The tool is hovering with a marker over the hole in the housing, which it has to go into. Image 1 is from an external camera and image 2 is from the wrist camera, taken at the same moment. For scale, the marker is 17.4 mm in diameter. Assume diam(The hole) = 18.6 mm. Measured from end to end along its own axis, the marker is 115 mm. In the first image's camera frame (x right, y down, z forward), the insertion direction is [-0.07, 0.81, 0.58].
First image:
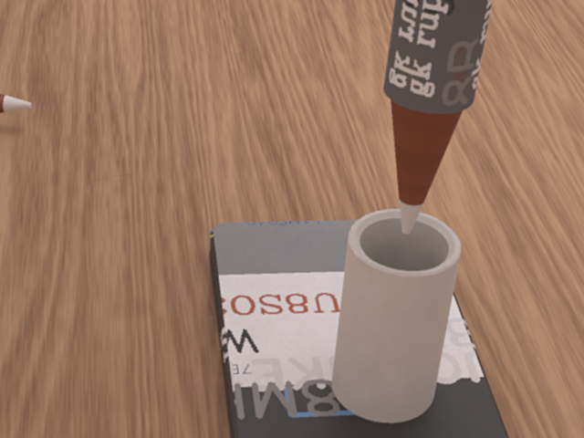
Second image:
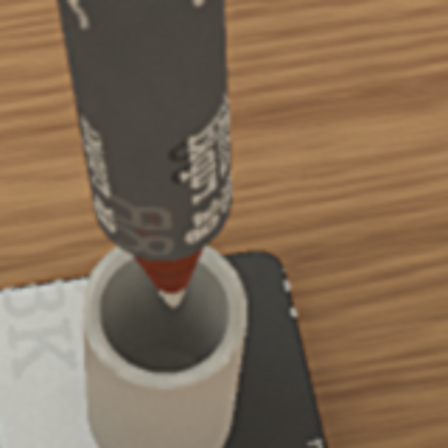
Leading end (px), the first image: (406, 231)
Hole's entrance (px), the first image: (404, 240)
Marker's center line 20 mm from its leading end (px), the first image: (420, 145)
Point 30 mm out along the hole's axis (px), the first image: (423, 114)
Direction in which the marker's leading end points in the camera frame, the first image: [-0.08, 0.85, 0.52]
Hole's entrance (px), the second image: (164, 308)
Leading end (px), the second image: (173, 300)
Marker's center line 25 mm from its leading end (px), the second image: (164, 220)
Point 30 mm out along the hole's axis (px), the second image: (169, 215)
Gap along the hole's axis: 0.003 m
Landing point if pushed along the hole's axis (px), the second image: (173, 308)
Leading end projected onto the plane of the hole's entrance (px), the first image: (404, 243)
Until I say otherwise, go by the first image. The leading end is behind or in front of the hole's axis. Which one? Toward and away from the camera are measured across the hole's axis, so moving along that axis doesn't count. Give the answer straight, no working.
In front
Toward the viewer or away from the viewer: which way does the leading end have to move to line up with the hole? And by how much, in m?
Away, 0.001 m
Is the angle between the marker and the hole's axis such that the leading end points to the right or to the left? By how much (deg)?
0 degrees
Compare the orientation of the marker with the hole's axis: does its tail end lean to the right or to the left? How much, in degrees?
0 degrees
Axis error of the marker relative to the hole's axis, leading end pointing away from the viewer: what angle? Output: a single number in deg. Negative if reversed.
-4
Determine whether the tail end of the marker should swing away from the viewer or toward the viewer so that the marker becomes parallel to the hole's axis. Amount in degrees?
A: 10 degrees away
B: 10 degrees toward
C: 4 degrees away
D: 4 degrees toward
D
